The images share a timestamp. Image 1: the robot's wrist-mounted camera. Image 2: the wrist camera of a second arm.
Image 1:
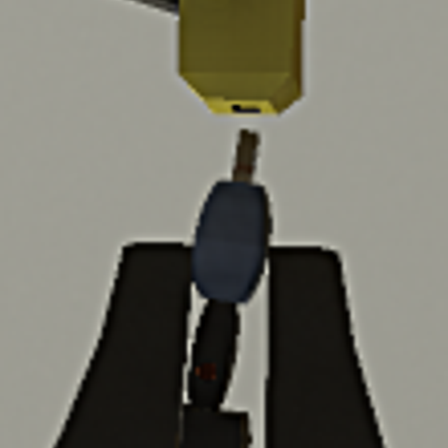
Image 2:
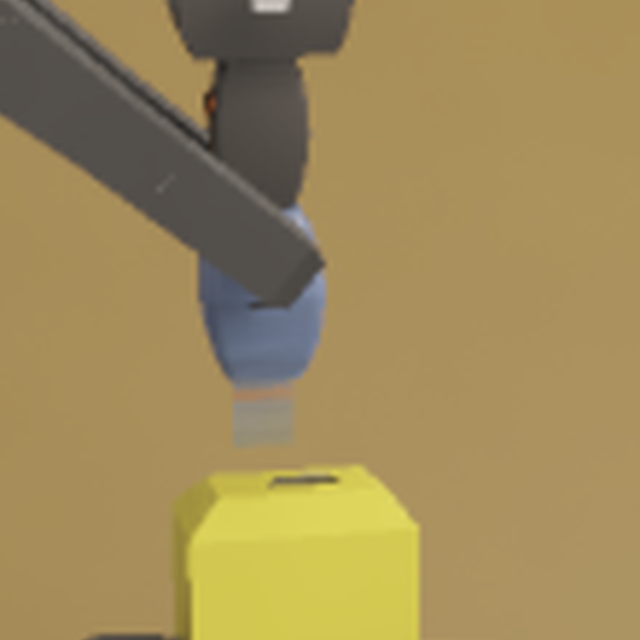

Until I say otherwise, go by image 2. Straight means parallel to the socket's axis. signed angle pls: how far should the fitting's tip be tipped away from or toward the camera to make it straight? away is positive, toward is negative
-7°
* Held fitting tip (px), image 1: [250, 132]
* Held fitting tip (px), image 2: [261, 441]
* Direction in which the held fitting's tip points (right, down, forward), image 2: [0.04, 0.98, 0.22]
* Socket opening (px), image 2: [304, 480]
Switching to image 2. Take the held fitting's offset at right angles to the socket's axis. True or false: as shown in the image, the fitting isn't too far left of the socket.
False
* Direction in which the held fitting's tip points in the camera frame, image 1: [0.18, -0.95, 0.26]
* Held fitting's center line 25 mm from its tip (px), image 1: [207, 392]
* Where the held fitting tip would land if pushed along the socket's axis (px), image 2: [262, 479]
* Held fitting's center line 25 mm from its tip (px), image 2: [257, 71]
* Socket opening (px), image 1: [245, 109]
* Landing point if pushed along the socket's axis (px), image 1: [251, 105]
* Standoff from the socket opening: 2.6 mm
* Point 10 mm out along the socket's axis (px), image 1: [242, 211]
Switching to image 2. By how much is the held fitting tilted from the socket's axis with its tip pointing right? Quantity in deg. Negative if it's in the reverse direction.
-1
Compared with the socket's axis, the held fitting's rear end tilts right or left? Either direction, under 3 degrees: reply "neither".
neither
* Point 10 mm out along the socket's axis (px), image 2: [301, 332]
